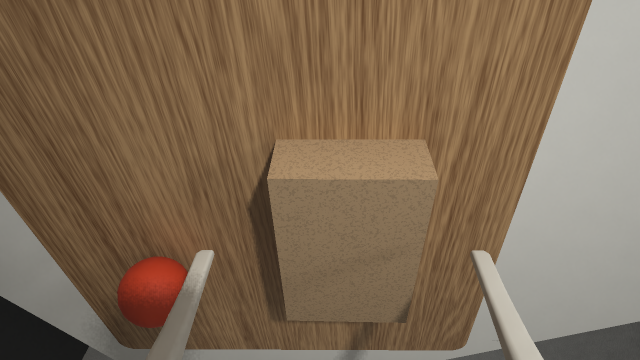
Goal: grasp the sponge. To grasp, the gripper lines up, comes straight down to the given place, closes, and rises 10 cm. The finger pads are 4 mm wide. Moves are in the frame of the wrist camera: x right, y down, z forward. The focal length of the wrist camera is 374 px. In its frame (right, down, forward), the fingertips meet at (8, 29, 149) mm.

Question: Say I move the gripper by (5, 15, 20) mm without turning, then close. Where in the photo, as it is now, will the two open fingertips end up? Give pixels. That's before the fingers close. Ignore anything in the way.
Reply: (237, 277) and (463, 278)

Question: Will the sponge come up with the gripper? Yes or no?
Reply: No
